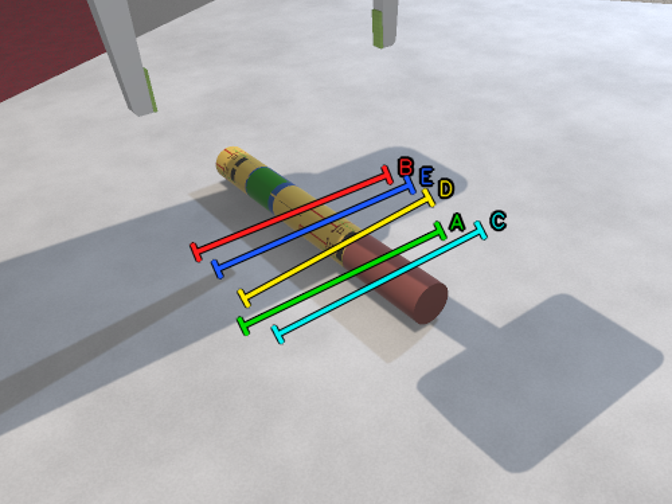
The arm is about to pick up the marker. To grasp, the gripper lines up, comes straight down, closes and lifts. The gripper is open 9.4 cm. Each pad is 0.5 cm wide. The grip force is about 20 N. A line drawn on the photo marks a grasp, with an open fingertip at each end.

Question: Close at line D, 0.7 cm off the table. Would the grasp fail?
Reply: No.
